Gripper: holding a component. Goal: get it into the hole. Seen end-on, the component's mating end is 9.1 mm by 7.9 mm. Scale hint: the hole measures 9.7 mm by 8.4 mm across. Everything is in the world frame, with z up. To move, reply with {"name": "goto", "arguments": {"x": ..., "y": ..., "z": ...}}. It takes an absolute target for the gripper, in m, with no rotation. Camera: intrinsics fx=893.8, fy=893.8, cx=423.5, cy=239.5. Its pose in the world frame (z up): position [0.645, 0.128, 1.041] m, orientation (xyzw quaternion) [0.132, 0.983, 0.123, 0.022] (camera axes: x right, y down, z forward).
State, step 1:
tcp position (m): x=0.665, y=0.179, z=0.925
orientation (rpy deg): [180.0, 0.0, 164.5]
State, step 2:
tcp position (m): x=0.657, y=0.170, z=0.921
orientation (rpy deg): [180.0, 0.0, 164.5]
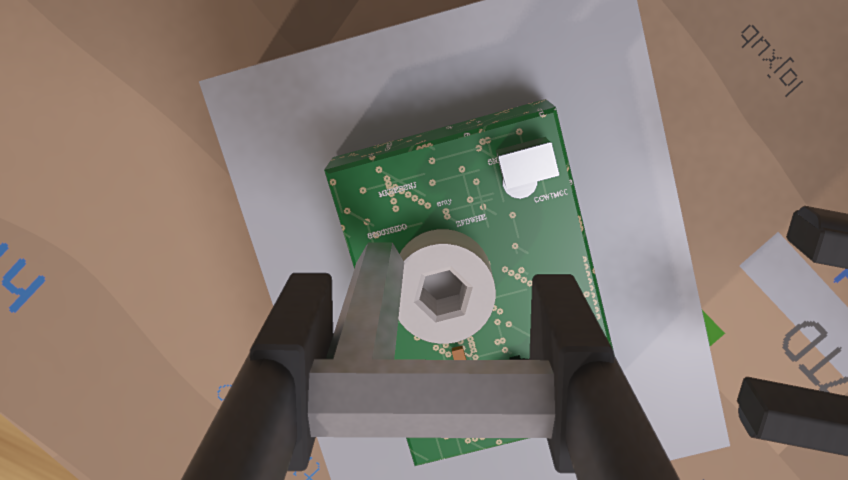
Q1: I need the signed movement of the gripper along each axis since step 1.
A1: x=-0.008, y=-0.009, z=-0.004
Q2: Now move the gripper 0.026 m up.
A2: {"name": "goto", "arguments": {"x": 0.657, "y": 0.170, "z": 0.947}}
